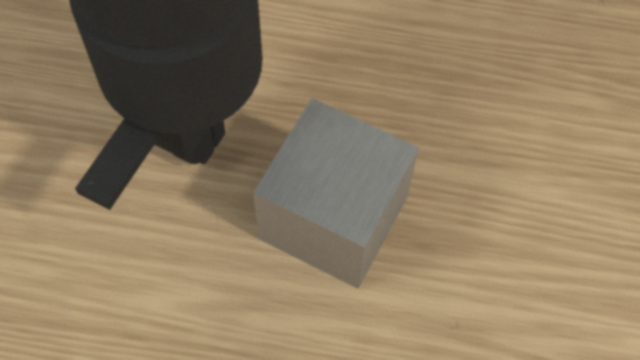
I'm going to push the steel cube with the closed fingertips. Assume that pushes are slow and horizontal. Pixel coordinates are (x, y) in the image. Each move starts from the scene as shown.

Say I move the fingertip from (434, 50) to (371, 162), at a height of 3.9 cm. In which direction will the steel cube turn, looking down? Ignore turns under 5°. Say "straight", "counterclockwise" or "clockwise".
clockwise

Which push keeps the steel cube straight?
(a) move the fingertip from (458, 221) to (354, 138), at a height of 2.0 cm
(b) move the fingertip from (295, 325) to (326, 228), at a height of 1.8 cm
(b)

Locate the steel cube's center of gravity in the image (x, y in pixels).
(335, 195)
